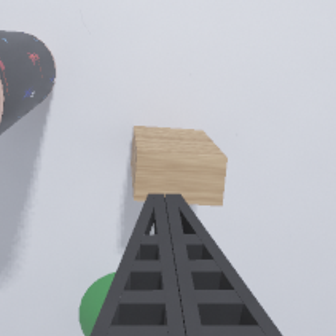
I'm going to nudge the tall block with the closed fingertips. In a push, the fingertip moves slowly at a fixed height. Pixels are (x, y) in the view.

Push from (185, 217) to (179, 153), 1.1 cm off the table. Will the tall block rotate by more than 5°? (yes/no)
yes
